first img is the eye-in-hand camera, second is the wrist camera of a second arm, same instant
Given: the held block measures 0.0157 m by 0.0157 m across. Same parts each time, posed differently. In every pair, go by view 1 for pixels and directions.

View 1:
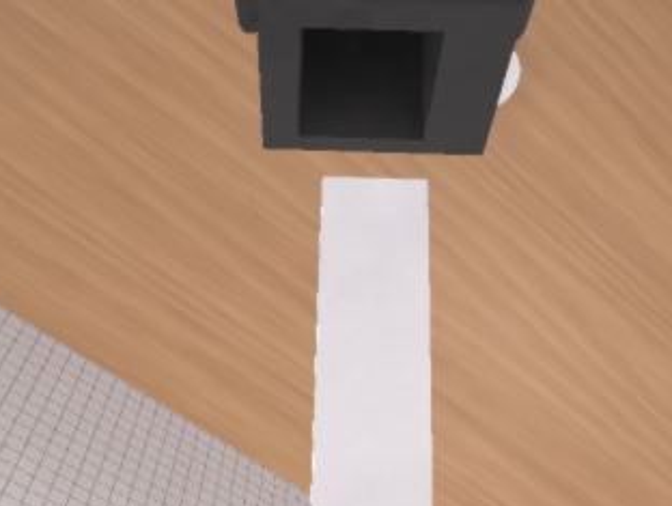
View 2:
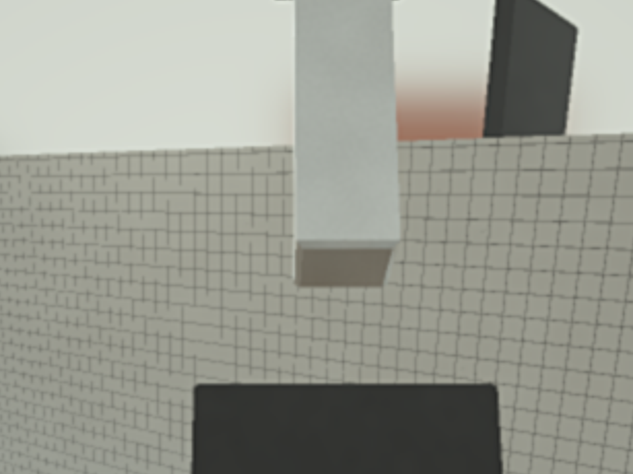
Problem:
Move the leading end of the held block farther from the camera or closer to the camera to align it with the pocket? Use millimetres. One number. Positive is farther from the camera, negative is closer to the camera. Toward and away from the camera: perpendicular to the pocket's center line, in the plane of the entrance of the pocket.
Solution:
0

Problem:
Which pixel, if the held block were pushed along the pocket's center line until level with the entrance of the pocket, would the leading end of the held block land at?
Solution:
(372, 88)

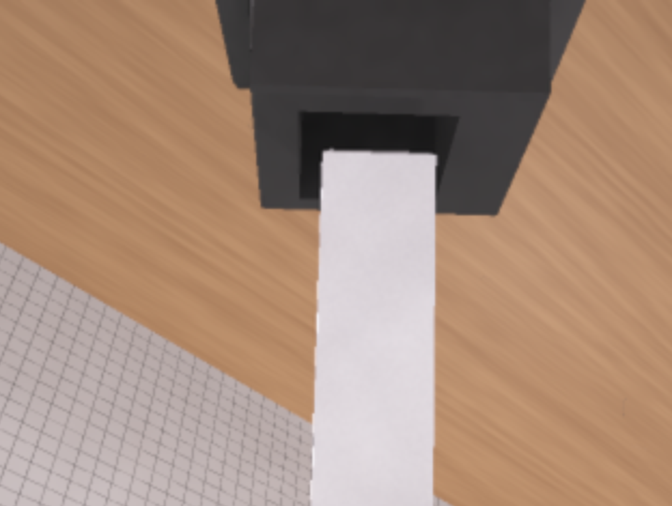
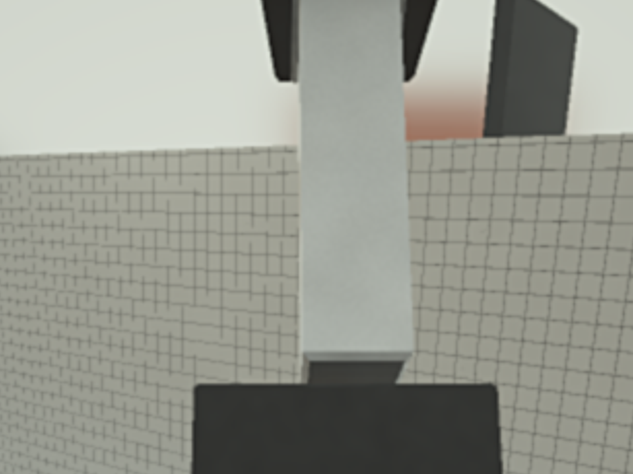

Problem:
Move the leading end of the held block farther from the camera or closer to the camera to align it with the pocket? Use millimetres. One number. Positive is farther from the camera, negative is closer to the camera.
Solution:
3

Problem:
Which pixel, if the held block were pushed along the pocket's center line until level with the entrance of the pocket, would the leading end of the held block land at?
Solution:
(375, 148)
